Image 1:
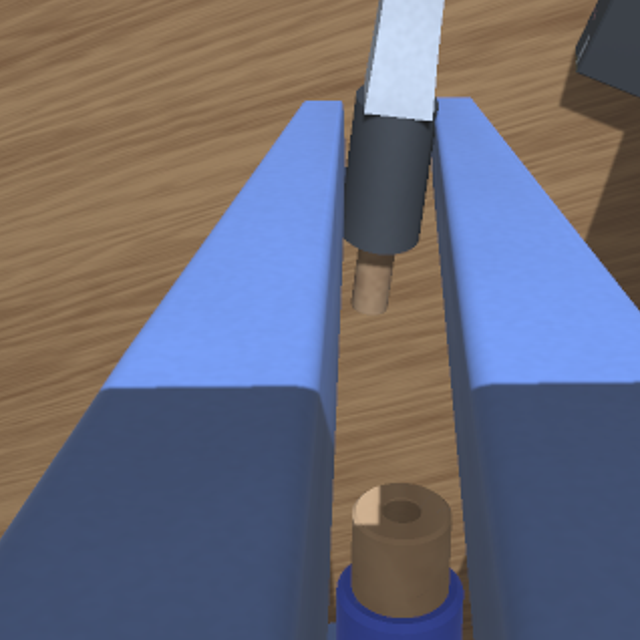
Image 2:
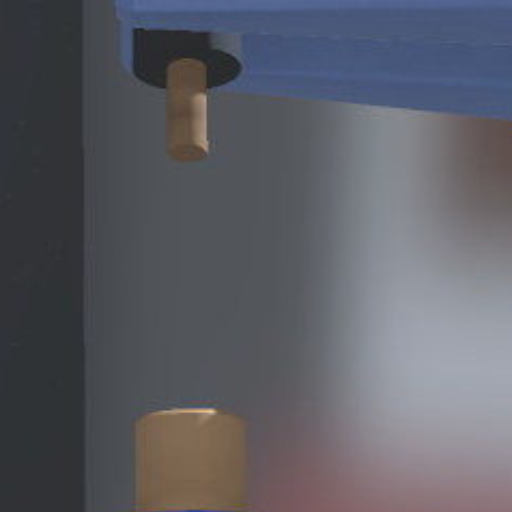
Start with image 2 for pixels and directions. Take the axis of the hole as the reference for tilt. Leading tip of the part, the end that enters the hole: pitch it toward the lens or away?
Away
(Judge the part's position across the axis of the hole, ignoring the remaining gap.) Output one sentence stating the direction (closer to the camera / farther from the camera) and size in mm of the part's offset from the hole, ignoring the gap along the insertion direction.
The part is 3.6 mm closer to the camera.
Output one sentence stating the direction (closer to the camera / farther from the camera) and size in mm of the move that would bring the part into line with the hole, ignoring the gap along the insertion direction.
Move it 3.6 mm farther from the camera.
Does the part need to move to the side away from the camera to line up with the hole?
Yes
